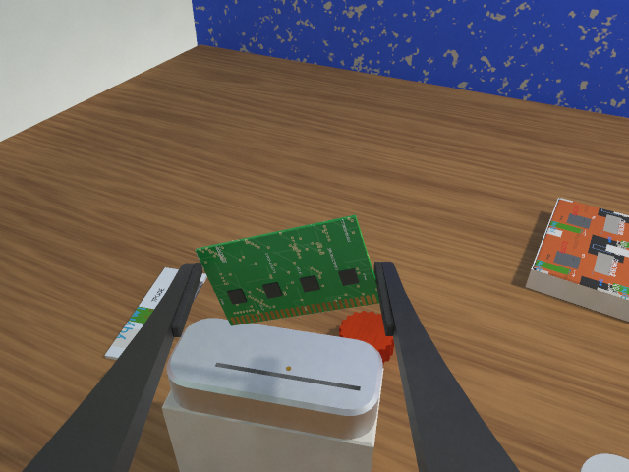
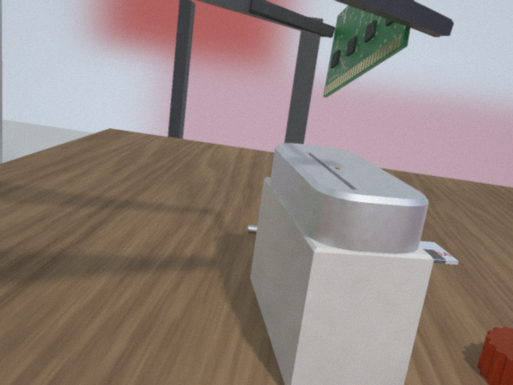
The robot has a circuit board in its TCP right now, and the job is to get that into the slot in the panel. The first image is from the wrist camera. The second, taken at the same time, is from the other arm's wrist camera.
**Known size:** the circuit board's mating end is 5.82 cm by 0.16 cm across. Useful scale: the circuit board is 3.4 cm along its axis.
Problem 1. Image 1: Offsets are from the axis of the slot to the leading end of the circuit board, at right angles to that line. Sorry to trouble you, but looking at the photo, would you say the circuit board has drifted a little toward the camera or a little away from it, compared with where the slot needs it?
away

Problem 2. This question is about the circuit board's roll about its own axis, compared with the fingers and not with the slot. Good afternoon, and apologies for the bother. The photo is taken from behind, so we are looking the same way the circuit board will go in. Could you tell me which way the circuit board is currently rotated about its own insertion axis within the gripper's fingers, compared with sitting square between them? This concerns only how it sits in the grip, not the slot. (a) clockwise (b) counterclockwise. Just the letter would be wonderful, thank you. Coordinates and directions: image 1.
a

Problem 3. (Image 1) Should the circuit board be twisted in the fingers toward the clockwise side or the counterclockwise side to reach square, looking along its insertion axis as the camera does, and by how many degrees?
the counterclockwise side, 11 degrees

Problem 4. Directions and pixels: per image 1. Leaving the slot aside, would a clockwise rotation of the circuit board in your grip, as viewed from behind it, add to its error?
Yes

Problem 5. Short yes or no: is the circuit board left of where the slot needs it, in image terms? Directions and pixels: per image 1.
No

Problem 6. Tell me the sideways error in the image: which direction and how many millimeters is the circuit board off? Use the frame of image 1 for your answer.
Right, 7.1 mm

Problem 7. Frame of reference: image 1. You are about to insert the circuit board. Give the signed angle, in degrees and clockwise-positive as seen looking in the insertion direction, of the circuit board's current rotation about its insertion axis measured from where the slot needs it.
-2°

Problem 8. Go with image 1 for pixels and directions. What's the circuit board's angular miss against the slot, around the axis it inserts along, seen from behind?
2 degrees counterclockwise

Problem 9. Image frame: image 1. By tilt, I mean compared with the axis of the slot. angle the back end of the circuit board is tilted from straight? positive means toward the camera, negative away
-12°

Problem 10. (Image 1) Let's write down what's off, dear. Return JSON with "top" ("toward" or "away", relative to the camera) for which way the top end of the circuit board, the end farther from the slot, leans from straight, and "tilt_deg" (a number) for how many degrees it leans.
{"top": "away", "tilt_deg": 12}

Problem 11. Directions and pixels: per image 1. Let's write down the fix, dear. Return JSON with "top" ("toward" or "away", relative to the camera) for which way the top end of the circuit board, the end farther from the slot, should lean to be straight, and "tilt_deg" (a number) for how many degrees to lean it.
{"top": "toward", "tilt_deg": 12}

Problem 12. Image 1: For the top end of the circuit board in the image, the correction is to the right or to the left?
right

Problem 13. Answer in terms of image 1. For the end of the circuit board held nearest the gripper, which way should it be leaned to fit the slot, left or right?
right

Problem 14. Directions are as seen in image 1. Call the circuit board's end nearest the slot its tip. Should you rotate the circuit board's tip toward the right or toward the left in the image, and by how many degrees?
Toward the left, 18°
